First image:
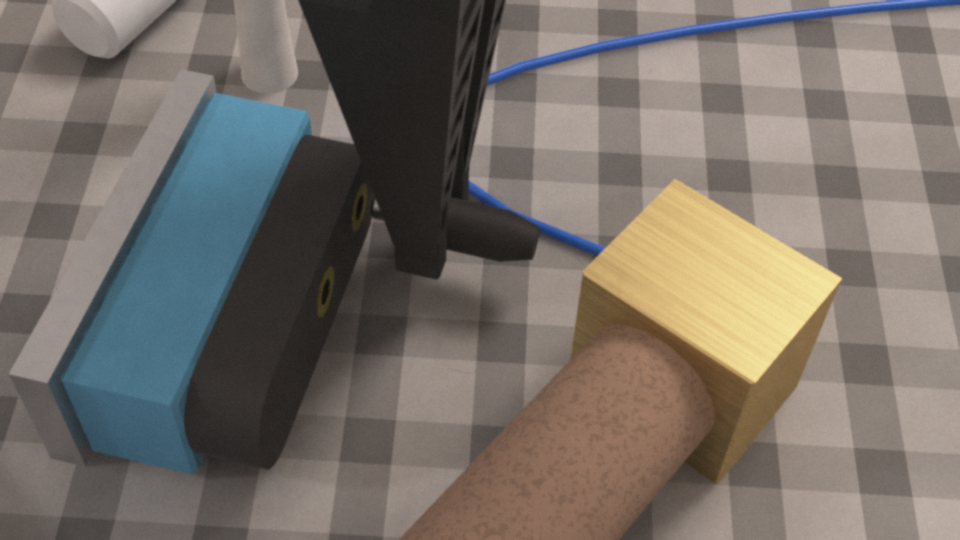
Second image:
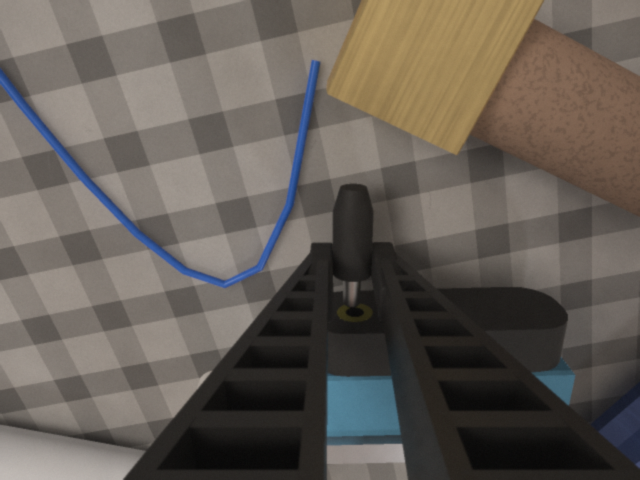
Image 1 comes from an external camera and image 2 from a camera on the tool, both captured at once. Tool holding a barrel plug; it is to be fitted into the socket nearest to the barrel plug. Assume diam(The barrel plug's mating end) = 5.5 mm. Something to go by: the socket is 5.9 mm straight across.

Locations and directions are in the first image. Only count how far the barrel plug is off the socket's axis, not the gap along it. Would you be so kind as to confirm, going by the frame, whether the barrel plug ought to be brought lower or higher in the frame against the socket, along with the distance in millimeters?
Lower, 0.9 mm

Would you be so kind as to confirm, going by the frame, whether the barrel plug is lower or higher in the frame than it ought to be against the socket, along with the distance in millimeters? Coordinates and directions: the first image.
Higher, 0.9 mm

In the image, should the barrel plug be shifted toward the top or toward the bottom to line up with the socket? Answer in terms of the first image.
Toward the bottom
